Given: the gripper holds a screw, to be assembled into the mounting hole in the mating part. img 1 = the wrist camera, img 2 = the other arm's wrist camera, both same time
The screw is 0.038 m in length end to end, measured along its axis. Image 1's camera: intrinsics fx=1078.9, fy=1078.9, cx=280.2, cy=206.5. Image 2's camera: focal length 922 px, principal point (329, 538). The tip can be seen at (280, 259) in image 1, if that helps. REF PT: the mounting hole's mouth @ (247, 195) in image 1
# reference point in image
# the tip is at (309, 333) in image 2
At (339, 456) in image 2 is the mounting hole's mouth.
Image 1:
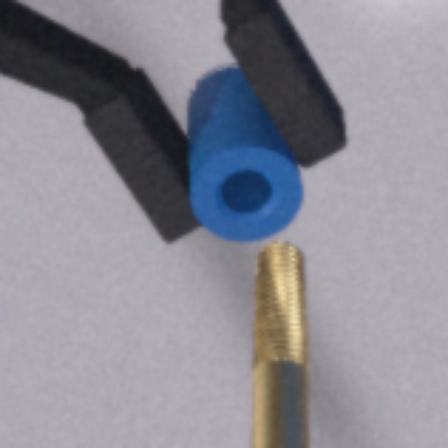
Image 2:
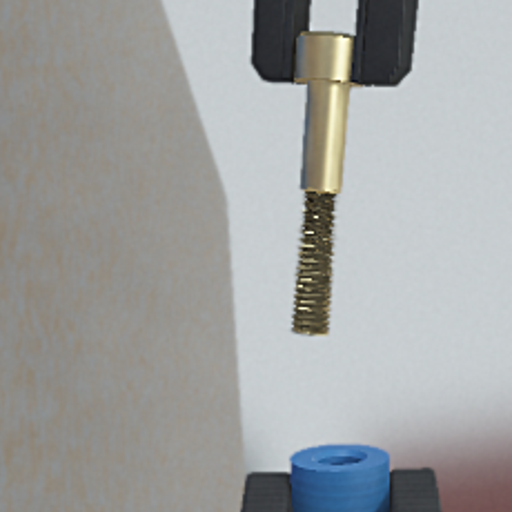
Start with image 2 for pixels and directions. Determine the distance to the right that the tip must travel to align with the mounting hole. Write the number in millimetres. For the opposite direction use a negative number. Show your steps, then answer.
Tip at (309, 333), mounting hole at (339, 456)
Gap along the axis ≈ 19.0 mm
Pushed straight in, it lands at (314, 459)
Its miss has a component of 25.2 px to the left
Scale that way ≈ 6.54 px/mm
Offset = 25.2 / 6.54 = 3.9 mm
So: +3.9
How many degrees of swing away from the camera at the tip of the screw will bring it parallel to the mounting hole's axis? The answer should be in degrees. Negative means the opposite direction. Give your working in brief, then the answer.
If it were straight, the screw would be seen about 82° from end-on
It's seen about 82° from end-on
Its back end leans 82 - 82 = 0°
So: 0
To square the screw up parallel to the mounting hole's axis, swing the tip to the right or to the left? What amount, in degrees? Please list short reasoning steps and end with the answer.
Tip at (309, 333)
30 mm back along its center line: (327, 106)
If it were straight, that would be at (301, 105)
The difference has a component of 25.5 px to the right
At about 7.49 px/mm, that's 25.5 / 7.49 = 3.4 mm
Its back end leans asin(3.4 / 30) = 7° that way, so its tip points to the left
So: 7° right
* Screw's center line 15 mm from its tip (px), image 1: (280, 348)
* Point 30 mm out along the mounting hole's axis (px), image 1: (265, 339)
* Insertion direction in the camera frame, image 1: [-0.09, -0.55, 0.83]
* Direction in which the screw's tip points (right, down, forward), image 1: [0.00, -0.60, 0.80]
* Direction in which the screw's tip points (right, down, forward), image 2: [-0.08, 0.93, 0.35]
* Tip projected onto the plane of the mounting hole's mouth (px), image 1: (267, 176)
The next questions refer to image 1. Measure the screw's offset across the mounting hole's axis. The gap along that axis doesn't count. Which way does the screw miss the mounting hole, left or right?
right
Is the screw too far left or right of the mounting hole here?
right
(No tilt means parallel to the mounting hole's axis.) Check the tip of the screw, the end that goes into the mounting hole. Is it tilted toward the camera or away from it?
Toward the camera
